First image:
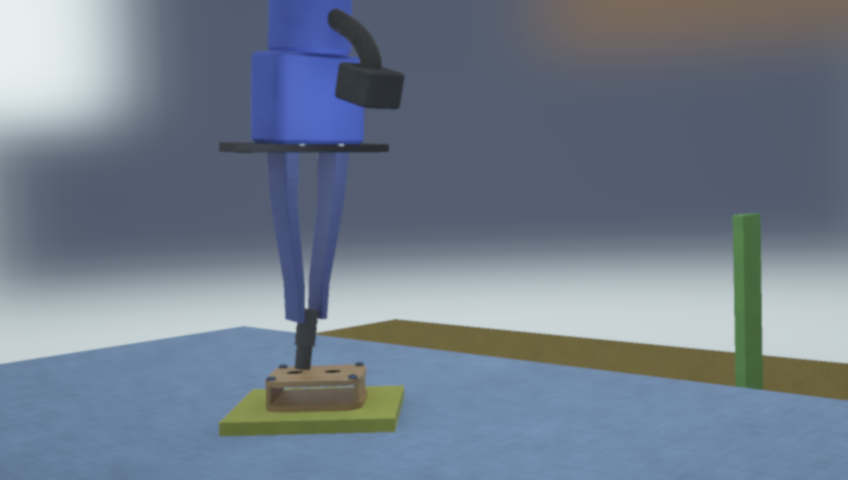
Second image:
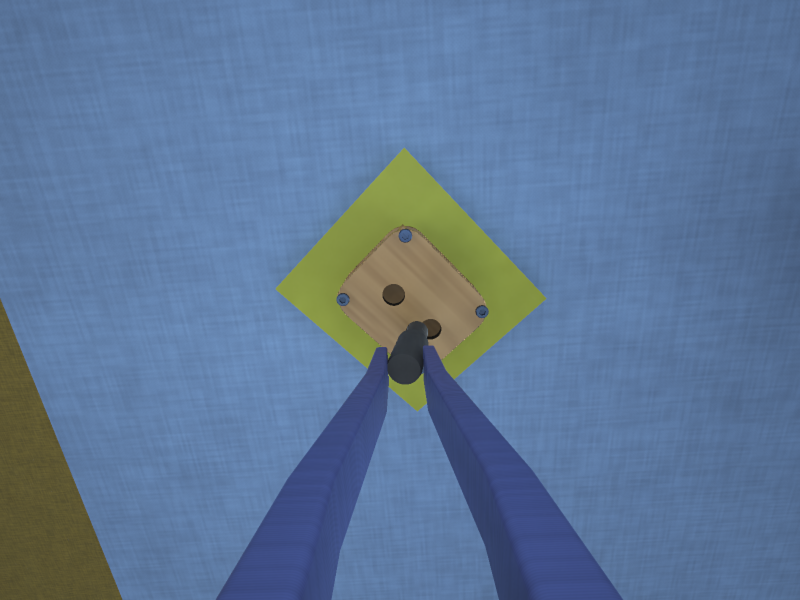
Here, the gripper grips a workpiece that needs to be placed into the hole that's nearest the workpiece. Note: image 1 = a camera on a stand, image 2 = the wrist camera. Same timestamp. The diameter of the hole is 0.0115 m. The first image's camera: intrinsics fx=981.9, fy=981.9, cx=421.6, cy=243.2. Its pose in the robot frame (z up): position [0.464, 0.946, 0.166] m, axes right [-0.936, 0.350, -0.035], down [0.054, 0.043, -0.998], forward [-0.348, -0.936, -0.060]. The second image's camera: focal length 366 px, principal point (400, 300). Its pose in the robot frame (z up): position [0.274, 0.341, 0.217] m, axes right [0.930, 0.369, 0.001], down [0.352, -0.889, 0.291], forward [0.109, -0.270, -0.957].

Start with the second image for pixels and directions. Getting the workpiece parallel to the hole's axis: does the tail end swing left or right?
right
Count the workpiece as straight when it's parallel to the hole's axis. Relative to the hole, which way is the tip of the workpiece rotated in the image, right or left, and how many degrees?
Right, 10 degrees
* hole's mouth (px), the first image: (294, 372)
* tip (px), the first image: (302, 369)
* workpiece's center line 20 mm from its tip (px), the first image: (305, 340)
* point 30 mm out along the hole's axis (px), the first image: (292, 329)
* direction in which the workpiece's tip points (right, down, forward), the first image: [-0.09, 0.99, -0.06]
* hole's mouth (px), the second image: (430, 329)
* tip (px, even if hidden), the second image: (417, 330)
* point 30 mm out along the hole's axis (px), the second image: (435, 354)
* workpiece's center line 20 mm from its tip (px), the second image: (411, 346)
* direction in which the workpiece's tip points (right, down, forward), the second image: [0.17, -0.29, 0.94]
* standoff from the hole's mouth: 1 mm
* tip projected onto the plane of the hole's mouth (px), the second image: (417, 330)
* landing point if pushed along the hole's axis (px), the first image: (302, 370)
